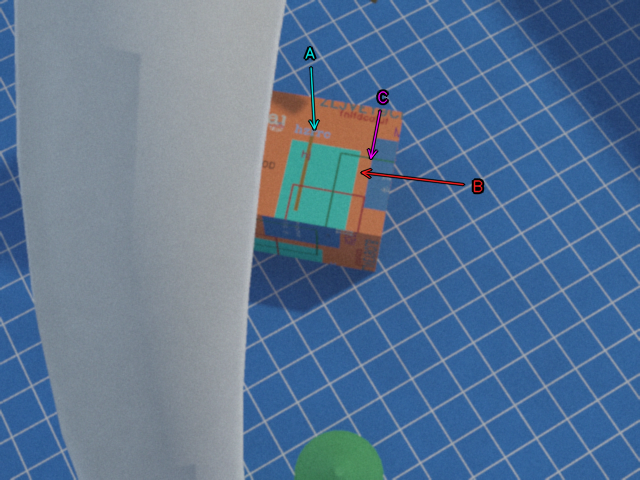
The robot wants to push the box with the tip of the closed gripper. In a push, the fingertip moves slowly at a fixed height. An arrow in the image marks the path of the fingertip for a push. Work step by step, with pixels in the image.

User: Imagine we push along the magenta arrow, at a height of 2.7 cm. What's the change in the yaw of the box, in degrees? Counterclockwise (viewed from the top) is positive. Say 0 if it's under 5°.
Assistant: Center of mass: (318, 182)
Path: (380, 110) to (371, 158)
Looking along the push, its line passes 3.3 cm left of the center of mass.
Pushing on the left turns it clockwise.
Answer: -18
